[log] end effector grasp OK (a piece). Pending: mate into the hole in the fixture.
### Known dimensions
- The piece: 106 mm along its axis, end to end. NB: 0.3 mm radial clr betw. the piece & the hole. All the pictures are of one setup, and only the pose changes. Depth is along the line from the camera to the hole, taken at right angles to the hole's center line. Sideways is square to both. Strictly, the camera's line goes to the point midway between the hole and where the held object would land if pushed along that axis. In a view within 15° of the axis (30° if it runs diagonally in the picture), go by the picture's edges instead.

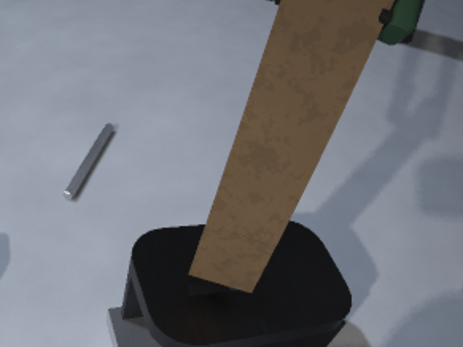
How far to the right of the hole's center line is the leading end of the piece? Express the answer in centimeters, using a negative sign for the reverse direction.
0.20
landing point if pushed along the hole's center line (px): (216, 284)
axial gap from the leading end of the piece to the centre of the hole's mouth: 0.72 cm

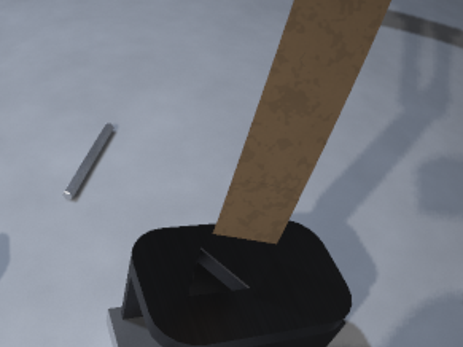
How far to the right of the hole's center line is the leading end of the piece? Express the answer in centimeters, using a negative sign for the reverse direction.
0.27
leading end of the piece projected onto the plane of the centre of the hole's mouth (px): (226, 266)
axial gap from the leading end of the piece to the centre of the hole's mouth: 1.89 cm

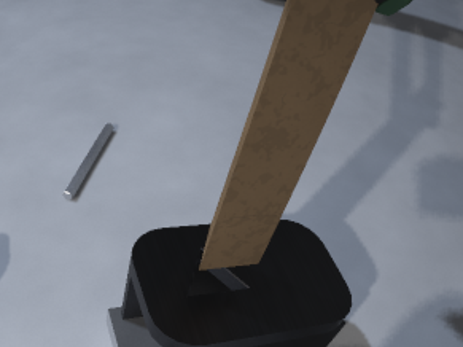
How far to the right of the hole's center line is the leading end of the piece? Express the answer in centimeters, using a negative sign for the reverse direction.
0.00
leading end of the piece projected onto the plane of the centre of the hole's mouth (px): (213, 276)
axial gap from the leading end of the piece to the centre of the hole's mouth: 1.15 cm

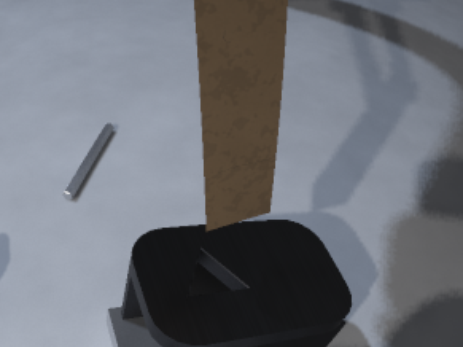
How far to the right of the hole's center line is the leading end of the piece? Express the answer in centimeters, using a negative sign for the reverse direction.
-0.24
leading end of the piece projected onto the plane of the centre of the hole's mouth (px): (209, 264)
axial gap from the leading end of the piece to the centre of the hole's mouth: 2.49 cm

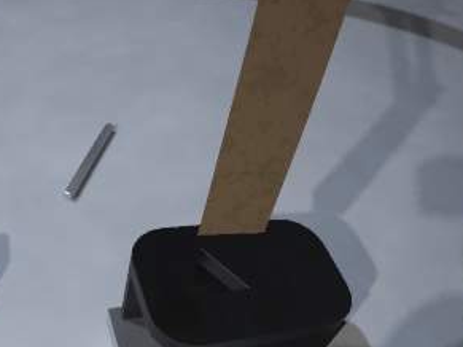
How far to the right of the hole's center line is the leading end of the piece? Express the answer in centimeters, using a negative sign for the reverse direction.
-0.26
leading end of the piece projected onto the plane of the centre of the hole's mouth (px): (204, 276)
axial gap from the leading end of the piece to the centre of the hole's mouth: 2.51 cm

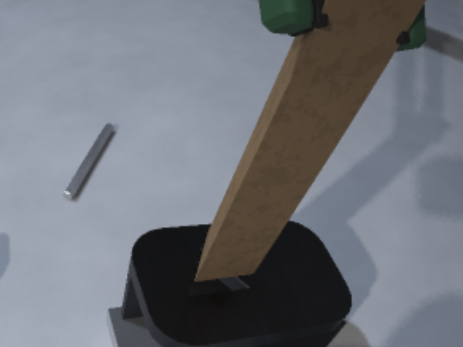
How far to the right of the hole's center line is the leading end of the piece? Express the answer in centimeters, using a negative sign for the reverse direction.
0.00
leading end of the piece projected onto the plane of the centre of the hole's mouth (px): (213, 276)
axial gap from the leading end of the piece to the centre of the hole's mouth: 0.72 cm

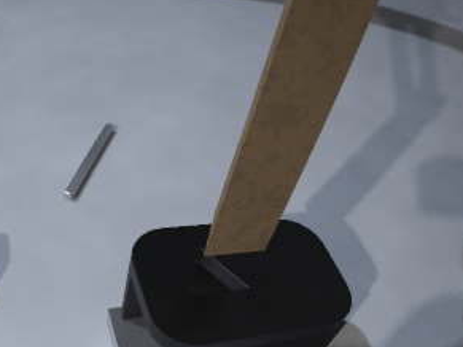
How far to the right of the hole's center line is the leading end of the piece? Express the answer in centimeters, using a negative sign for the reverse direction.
0.00
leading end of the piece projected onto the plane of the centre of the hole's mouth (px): (213, 276)
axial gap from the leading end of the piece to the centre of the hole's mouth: 1.76 cm

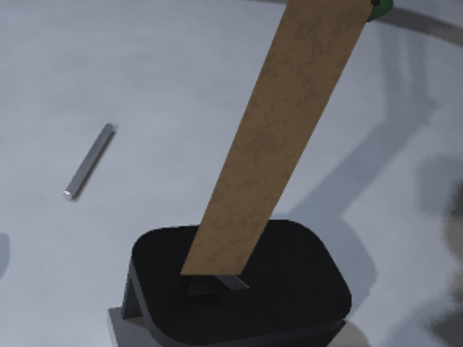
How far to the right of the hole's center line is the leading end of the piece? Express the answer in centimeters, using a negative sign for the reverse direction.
-0.38
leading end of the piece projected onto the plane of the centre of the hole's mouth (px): (200, 276)
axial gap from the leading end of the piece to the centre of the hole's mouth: 0.76 cm
